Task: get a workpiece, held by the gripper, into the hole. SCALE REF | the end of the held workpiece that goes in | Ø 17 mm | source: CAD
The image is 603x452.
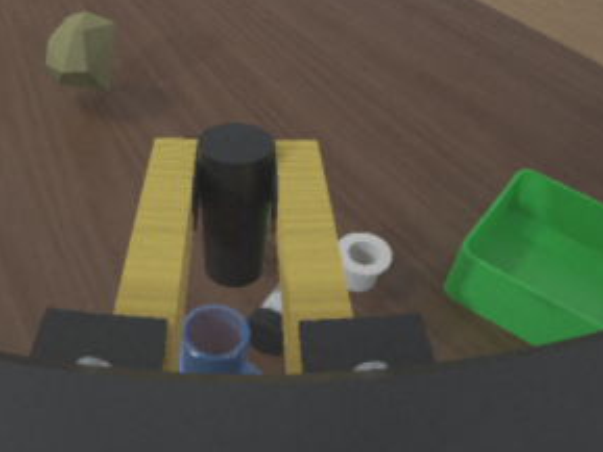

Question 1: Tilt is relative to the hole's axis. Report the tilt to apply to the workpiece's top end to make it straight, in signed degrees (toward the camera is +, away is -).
+6.3°
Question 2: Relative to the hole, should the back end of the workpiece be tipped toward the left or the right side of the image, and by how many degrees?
Toward the right side, 3.0 degrees
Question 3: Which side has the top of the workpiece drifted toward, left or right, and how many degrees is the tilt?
Left, 3.0°
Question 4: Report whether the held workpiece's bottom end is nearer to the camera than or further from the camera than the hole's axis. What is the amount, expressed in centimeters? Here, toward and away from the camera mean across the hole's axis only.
0.15 cm further
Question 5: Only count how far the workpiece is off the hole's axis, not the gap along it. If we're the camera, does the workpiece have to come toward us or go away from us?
toward us
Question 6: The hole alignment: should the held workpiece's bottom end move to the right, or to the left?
left
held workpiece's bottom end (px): (234,267)
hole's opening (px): (214,331)
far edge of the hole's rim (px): (216,308)
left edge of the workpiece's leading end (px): (204,266)
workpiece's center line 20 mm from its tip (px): (234,212)
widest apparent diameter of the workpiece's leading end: 58 px
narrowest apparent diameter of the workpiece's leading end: 39 px
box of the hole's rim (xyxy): [185, 308, 244, 354]
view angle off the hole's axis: 32.9°
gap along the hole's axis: 3.13 cm
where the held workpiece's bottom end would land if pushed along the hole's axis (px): (228,328)
